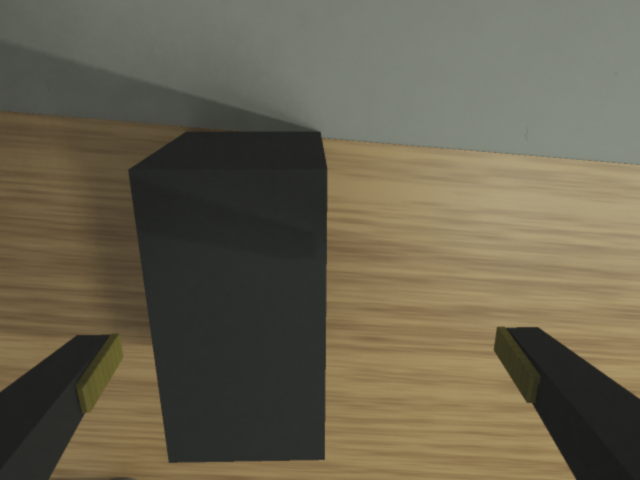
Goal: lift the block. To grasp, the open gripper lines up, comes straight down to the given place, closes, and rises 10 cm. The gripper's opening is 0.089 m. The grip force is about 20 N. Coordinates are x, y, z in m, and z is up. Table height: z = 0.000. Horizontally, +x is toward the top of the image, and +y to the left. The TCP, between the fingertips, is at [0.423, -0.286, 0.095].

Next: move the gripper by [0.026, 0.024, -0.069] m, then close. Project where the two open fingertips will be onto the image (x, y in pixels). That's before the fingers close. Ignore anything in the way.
[110, 170] and [365, 168]

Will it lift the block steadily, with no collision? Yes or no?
Yes
